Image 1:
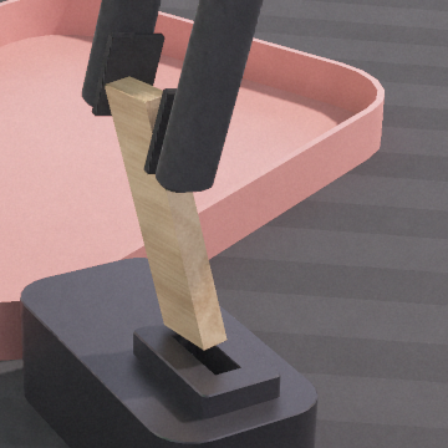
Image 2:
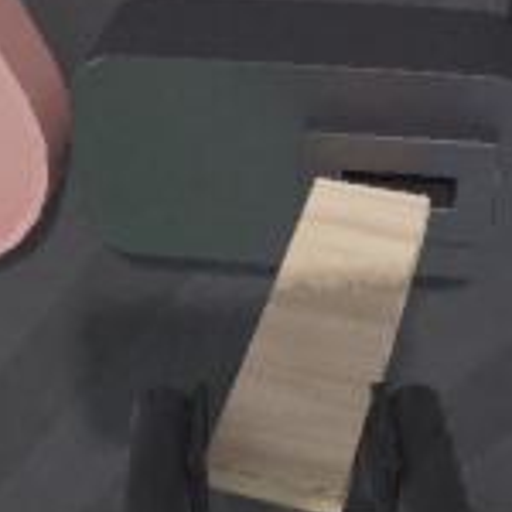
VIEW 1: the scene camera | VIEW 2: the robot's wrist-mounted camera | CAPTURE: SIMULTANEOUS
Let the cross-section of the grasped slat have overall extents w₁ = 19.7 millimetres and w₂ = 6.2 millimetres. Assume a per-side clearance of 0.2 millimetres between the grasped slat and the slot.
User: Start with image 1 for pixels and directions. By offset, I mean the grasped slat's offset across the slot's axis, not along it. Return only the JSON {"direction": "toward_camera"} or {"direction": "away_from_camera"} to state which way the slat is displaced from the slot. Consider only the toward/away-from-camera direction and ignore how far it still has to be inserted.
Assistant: {"direction": "away_from_camera"}
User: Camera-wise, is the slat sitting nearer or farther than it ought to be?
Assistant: farther
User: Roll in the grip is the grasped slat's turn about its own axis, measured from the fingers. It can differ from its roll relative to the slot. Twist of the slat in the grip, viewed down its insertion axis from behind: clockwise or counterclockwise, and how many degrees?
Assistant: Counterclockwise 3°
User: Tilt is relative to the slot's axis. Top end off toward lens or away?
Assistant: away
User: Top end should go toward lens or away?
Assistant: toward
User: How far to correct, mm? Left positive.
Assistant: -2.6 mm
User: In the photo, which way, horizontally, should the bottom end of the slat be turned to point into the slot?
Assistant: Left
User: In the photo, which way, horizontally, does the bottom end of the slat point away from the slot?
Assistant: Right
